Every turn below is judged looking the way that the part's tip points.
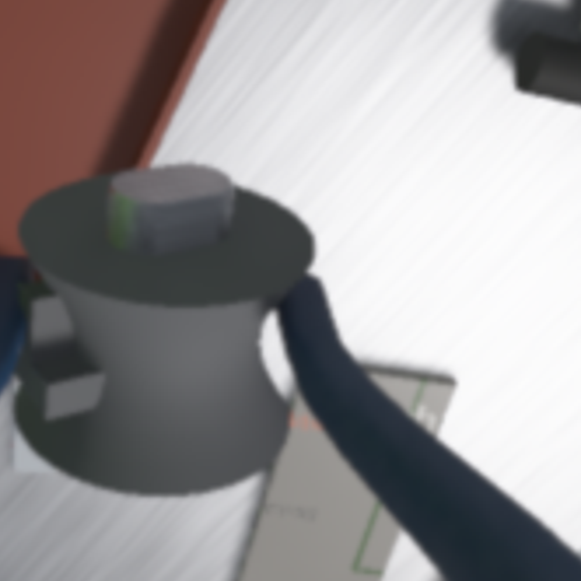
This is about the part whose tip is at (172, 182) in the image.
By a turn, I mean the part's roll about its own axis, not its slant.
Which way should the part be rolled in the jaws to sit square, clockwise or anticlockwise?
anticlockwise
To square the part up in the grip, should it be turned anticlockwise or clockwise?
anticlockwise
